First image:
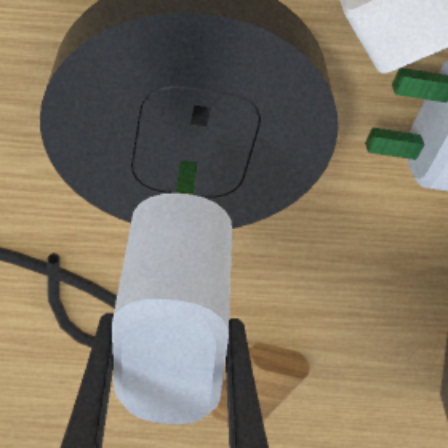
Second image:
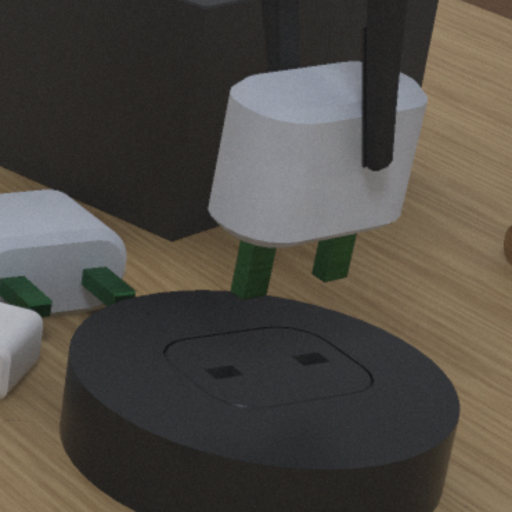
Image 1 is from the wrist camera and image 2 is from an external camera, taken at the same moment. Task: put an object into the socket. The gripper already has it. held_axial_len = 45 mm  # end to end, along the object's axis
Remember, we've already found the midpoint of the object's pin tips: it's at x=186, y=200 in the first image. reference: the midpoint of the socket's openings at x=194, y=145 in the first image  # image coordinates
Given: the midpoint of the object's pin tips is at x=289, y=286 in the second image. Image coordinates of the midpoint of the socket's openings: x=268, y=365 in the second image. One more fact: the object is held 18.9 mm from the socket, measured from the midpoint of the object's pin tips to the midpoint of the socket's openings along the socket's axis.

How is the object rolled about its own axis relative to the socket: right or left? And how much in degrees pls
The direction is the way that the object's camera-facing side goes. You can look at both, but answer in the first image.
left, 7 degrees
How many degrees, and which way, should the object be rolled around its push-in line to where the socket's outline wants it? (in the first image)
7° clockwise.
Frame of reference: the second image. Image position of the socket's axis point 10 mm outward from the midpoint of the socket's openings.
x=275, y=322
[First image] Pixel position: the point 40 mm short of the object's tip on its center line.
x=169, y=352
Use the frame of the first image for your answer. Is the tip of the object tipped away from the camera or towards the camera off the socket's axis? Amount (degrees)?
away, 1 degree
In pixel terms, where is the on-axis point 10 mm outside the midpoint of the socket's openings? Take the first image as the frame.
x=193, y=172
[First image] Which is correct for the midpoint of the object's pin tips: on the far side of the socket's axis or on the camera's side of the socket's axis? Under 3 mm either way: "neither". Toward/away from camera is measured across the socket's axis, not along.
neither
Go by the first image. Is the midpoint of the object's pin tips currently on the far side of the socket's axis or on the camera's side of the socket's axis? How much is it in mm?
far side, 0.4 mm
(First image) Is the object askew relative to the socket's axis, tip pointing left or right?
right
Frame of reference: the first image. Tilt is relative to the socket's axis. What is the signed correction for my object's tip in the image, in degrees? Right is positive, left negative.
-3°
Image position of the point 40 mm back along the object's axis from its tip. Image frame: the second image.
x=327, y=105
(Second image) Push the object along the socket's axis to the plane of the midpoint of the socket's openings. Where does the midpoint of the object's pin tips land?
x=274, y=368
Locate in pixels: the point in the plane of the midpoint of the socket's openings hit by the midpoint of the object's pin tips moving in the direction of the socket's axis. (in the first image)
x=188, y=146
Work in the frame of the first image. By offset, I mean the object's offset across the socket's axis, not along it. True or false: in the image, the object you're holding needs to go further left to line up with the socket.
False
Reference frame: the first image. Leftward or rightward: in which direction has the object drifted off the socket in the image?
Leftward
